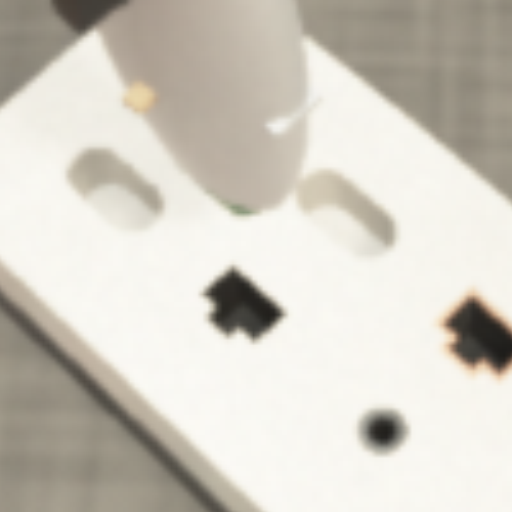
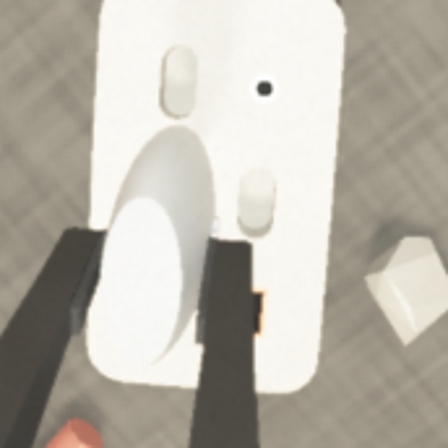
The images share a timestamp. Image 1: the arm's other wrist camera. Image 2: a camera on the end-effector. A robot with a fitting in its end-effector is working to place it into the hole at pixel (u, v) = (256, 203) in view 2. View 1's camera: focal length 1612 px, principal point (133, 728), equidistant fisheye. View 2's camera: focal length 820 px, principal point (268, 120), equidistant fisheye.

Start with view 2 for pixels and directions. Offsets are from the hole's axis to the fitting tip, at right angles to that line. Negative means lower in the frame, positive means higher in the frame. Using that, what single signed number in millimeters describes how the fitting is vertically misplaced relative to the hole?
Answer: +7.4 mm
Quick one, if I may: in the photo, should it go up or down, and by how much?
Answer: Down, 7.4 mm
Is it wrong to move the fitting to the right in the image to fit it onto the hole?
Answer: No
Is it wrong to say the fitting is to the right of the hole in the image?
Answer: Yes
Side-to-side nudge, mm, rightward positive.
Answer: 15.1 mm
